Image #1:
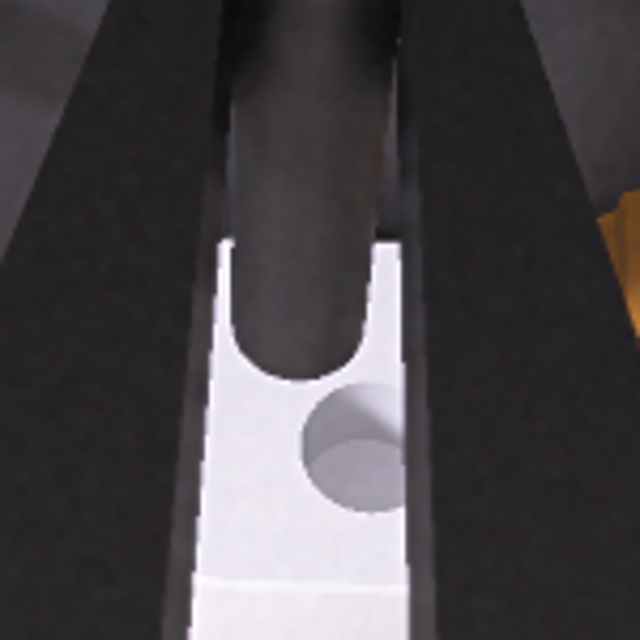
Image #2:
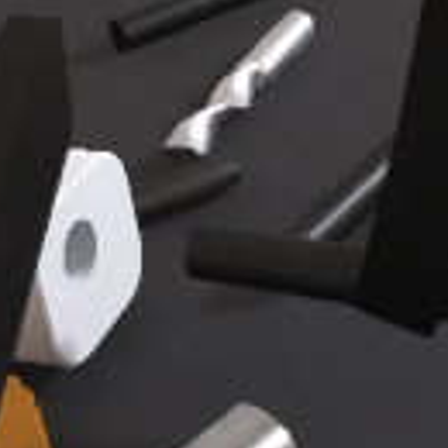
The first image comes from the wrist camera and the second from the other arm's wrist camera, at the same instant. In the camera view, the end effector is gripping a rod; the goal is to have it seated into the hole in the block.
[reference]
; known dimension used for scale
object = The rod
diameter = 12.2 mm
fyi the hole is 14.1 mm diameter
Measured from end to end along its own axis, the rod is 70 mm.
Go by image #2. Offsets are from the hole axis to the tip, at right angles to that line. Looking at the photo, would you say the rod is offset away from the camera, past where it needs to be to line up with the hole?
Yes

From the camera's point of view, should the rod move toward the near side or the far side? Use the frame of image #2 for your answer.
Toward the near side.

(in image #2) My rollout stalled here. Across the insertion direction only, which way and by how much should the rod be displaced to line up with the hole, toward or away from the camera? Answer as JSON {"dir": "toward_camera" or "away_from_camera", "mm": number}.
{"dir": "toward_camera", "mm": 7}

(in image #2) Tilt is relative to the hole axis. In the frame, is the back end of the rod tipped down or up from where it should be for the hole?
down

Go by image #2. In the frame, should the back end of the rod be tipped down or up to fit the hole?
up

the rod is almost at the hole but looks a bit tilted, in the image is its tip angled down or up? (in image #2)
its tip is angled up.

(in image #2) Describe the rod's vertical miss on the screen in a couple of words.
Too far up
